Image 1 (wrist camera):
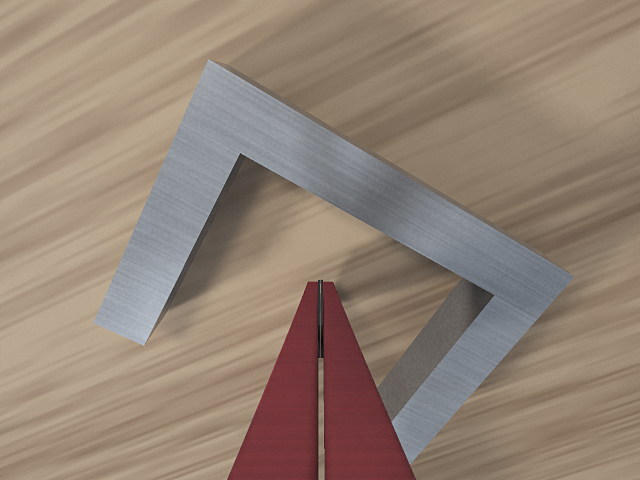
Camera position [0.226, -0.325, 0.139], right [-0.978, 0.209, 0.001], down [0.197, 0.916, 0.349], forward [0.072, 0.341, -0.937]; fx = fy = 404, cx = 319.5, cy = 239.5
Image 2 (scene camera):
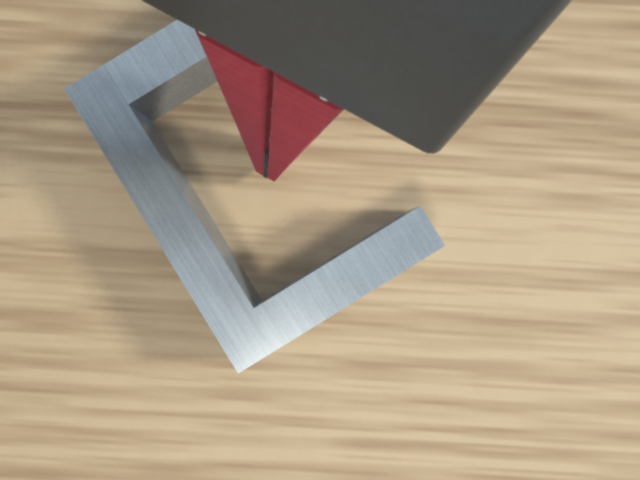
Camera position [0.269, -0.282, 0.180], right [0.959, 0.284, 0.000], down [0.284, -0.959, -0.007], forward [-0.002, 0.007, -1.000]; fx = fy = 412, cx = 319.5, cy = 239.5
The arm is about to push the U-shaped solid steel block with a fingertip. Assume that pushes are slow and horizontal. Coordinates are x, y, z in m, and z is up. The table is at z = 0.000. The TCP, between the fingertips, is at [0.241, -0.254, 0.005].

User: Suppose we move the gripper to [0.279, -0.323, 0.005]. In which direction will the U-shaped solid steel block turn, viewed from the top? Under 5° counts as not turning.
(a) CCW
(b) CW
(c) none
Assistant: b
